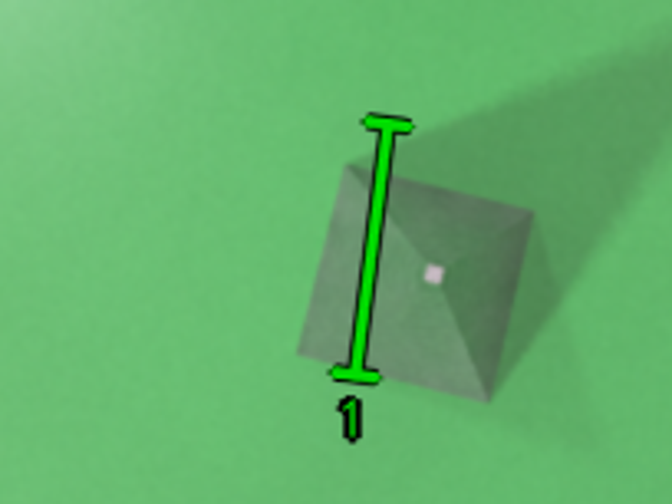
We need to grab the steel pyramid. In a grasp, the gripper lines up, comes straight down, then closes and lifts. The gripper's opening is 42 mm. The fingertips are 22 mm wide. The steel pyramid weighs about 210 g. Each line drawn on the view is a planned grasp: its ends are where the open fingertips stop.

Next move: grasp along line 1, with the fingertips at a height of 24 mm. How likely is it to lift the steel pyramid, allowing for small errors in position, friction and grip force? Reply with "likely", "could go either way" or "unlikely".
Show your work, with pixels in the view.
Open fingertips: (355, 374) and (388, 124)
Way in: clear.
The fingers overlap it by 32 mm from their tips.
Width at the pads: 22 mm
Once gripped, the pads press on it about 20° from head-on.
Weight: about 210 g
Center of mass: (419, 280), 5 mm horizontally from the middle of where it's gripped
The pads can hold that.
Answer: likely
